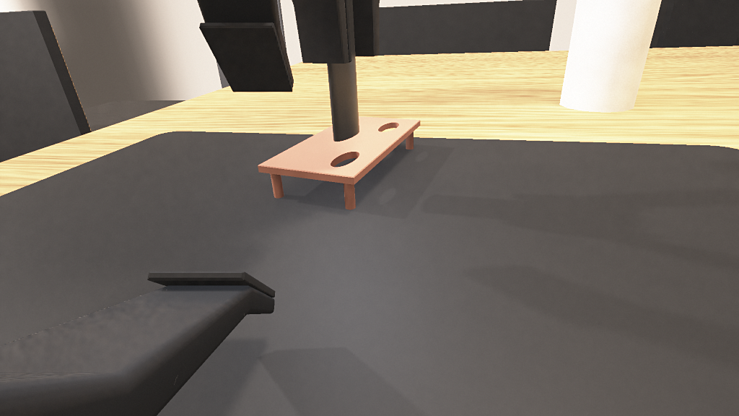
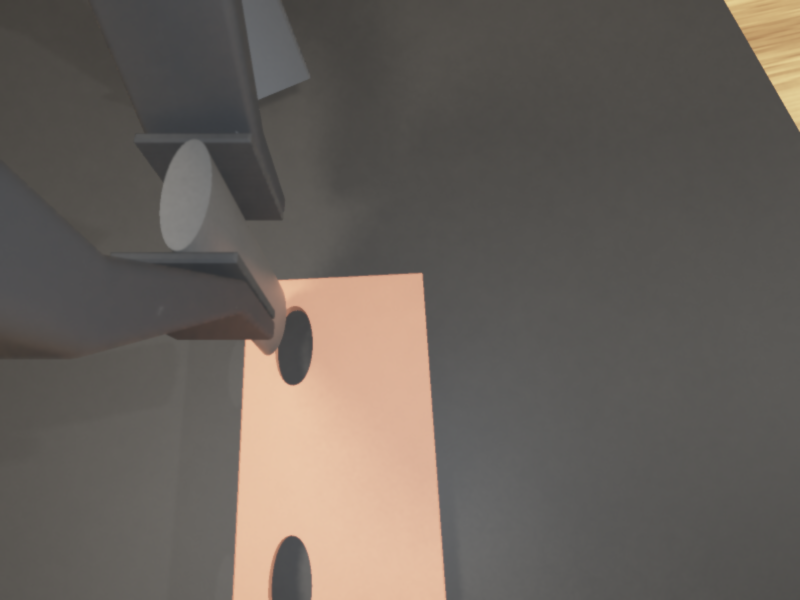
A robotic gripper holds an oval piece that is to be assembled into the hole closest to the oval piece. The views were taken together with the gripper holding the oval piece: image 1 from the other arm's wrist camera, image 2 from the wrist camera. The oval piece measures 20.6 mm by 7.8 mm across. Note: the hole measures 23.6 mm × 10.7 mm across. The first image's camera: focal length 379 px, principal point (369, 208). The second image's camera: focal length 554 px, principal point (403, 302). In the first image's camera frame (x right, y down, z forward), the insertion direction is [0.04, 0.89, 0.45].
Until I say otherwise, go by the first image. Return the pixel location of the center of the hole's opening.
(345, 158)
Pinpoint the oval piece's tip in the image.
(346, 135)
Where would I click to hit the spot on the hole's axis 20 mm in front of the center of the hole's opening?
(342, 118)
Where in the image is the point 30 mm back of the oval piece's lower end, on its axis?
(342, 67)
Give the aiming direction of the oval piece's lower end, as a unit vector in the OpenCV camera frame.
[0.04, 0.89, 0.45]
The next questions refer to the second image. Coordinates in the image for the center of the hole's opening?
(294, 344)
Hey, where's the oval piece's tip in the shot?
(271, 317)
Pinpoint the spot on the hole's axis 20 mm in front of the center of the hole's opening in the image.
(279, 322)
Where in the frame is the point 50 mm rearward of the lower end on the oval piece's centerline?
(208, 226)
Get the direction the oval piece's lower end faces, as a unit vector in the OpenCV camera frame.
[0.00, 0.35, 0.94]
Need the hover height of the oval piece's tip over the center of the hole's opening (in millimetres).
13.1 mm
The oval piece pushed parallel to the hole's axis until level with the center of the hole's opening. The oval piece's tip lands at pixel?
(281, 332)
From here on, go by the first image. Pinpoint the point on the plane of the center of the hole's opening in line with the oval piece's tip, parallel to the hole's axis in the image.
(348, 162)
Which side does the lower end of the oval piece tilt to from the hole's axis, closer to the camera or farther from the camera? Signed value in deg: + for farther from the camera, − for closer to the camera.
0
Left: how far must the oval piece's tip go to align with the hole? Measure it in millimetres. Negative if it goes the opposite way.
1.5
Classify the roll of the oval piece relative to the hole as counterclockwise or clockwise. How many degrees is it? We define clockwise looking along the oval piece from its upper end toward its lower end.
Clockwise, 3 degrees
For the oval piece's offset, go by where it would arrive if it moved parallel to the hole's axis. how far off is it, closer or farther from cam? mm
closer, 5.0 mm
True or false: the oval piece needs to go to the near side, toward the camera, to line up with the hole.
False
